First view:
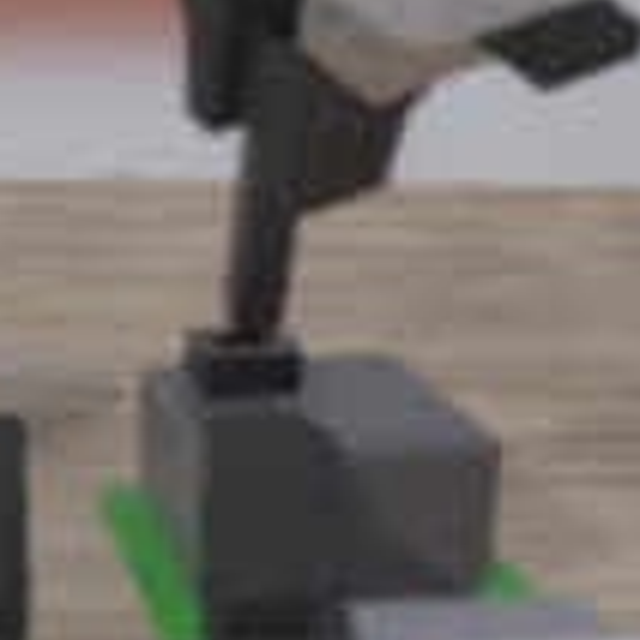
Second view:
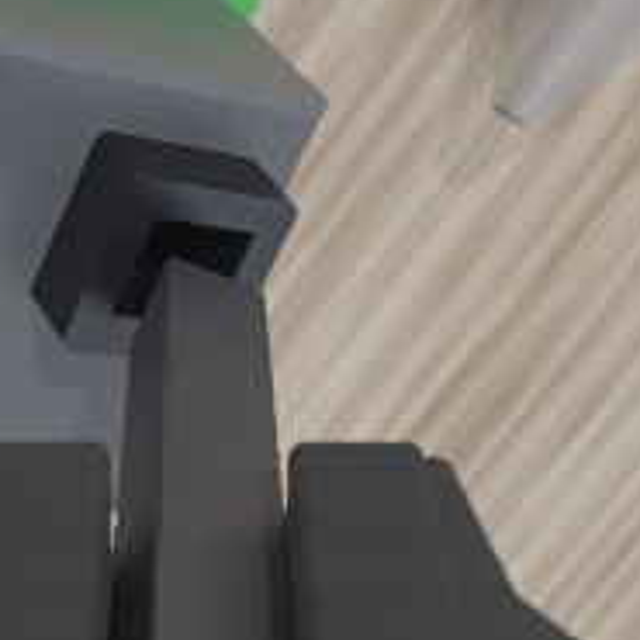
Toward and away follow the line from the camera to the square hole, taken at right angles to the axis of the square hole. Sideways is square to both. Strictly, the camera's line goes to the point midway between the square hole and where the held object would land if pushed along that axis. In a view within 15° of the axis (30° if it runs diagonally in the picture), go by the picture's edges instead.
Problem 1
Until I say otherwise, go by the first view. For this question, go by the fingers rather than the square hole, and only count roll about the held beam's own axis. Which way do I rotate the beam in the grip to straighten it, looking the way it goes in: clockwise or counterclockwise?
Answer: counterclockwise
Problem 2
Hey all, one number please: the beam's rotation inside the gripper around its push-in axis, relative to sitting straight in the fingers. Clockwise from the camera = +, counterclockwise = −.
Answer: 23°
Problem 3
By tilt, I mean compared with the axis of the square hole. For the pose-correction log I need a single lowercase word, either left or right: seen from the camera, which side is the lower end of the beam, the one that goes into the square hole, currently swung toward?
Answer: left
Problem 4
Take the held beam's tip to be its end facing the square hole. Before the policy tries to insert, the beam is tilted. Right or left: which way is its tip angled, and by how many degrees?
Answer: Left, 5 degrees
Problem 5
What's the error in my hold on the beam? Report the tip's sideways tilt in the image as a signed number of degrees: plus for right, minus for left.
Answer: -5°
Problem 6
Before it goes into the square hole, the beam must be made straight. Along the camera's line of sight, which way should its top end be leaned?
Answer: Away from the camera
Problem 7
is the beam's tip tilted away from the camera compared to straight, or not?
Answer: yes
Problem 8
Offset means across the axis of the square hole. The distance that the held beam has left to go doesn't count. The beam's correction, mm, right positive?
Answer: -1.6 mm
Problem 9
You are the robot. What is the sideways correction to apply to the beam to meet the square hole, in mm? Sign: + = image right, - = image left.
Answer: -1.6 mm
